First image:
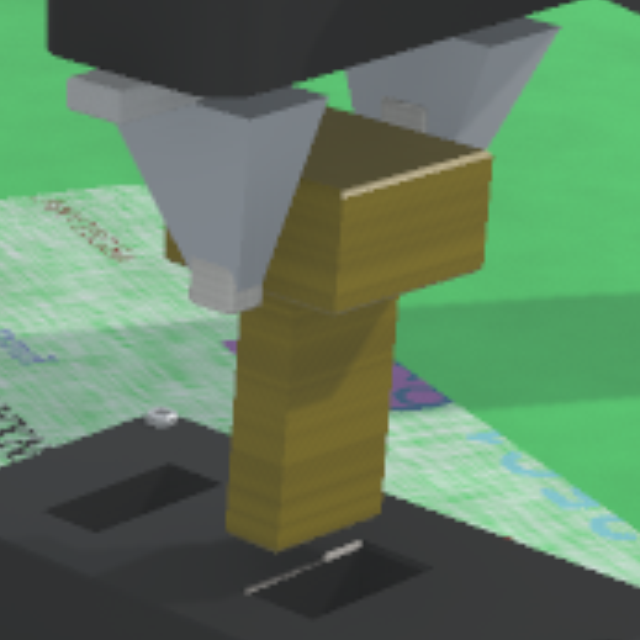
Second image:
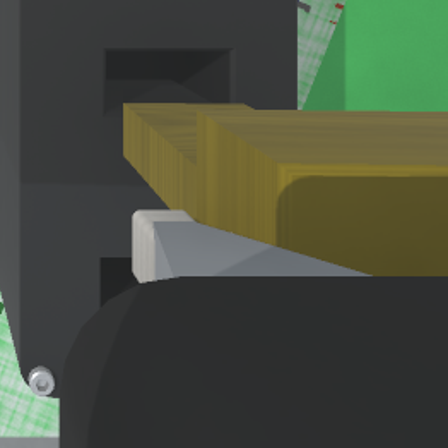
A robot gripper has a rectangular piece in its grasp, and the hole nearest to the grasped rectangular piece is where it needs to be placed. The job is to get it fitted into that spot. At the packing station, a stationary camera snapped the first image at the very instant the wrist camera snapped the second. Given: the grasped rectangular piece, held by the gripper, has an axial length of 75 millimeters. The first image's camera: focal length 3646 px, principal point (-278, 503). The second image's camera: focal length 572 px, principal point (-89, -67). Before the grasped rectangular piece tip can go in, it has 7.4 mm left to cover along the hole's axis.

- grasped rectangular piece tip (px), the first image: (303, 527)
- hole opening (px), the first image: (337, 578)
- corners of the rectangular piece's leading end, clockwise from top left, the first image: (233, 536), (329, 502), (371, 518), (276, 553)
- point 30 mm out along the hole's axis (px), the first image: (345, 431)
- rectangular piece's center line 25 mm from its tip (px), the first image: (312, 404)
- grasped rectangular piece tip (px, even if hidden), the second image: (181, 128)
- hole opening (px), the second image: (169, 82)
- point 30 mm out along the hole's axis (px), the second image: (233, 120)
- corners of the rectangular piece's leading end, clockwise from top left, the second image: (126, 106), (236, 107), (236, 150), (126, 148)
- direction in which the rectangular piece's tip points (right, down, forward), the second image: [0.03, 0.00, 1.00]
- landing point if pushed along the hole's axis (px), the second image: (168, 118)
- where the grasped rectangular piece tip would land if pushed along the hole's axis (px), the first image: (301, 563)
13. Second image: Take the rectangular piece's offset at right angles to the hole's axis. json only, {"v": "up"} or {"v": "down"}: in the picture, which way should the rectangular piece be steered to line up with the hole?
{"v": "up"}
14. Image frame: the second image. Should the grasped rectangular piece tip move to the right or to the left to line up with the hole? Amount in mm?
0 mm
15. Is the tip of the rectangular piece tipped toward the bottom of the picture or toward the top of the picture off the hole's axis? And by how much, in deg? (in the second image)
0.1° down
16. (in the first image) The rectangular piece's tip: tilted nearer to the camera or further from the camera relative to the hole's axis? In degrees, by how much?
1.4° nearer
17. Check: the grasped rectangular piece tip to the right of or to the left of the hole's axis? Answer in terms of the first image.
left
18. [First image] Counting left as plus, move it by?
-7 mm
